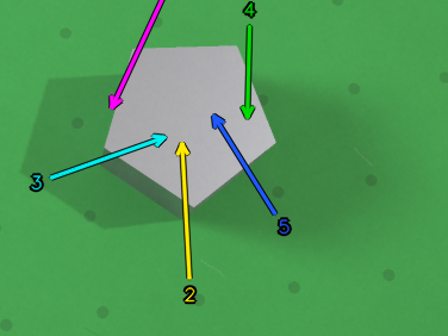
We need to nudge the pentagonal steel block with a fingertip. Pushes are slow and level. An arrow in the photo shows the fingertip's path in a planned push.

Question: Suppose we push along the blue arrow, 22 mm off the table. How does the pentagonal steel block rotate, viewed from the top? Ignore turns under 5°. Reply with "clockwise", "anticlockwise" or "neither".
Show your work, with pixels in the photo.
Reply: The push goes from (274, 213) to (214, 116).
In the photo, it goes mostly up.
The center of mass is at (182, 128). Projected to the push's height, it's at (184, 124).
The push's line passes right of the center of mass.
Pushing up, right of the center of mass, turns it counterclockwise.
Answer: anticlockwise
